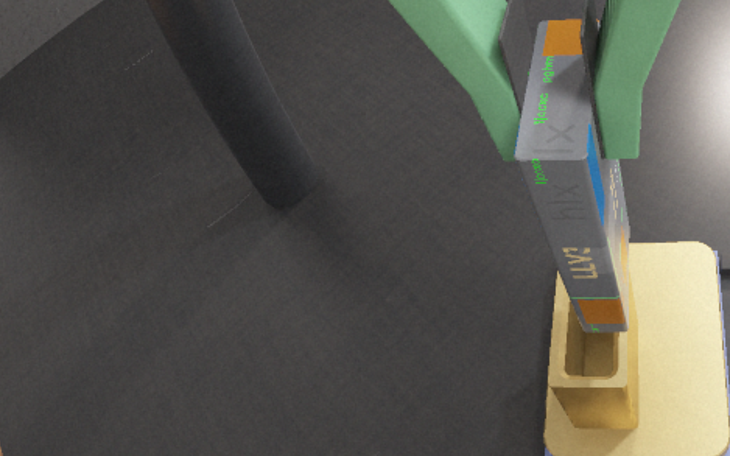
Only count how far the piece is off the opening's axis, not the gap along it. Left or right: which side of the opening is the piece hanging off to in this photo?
right
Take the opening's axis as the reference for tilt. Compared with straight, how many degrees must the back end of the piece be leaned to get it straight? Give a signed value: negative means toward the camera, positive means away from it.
+5°
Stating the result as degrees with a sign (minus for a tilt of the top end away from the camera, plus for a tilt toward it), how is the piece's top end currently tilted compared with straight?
+5°
